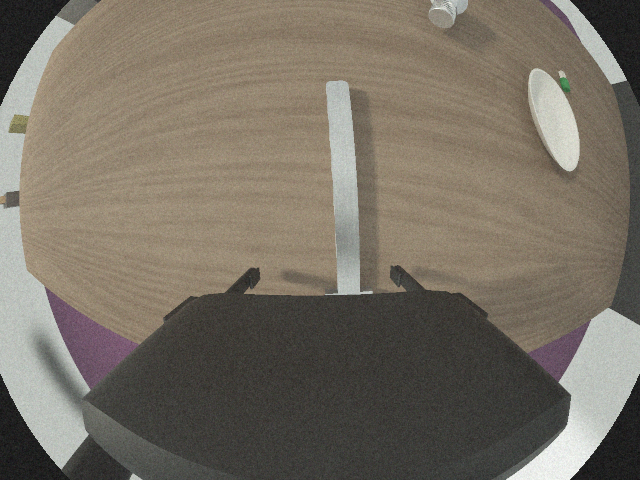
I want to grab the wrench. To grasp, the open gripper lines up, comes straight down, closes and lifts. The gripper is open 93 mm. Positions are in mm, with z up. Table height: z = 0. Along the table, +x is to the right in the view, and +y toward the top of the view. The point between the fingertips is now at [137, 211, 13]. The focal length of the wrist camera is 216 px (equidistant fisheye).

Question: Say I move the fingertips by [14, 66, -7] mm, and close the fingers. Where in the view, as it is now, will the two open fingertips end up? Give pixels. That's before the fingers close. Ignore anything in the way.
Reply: [278, 178] and [409, 178]

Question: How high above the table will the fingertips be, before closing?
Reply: 6 mm

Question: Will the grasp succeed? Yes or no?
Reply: Yes

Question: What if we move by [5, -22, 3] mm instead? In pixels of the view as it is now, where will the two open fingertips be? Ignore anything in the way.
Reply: [268, 302] and [394, 300]

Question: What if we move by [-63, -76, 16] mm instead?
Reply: [198, 356] and [303, 369]

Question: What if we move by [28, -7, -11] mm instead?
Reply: [300, 278] and [418, 274]

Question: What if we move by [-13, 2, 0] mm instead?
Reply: [242, 269] and [372, 268]

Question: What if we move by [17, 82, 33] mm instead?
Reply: [268, 143] and [438, 147]
